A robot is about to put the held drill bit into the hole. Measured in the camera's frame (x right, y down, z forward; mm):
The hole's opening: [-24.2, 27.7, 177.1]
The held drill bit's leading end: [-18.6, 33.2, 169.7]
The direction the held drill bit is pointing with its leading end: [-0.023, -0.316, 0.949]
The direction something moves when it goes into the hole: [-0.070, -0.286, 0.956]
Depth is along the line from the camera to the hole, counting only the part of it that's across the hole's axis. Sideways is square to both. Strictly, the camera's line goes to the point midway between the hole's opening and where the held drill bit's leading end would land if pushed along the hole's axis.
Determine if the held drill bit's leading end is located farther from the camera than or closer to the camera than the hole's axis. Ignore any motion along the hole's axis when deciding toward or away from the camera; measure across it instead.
Farther
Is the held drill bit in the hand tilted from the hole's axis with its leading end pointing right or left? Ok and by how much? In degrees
Right, 2 deg
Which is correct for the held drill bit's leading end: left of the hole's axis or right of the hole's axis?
Right
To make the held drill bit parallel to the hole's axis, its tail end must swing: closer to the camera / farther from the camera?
Closer
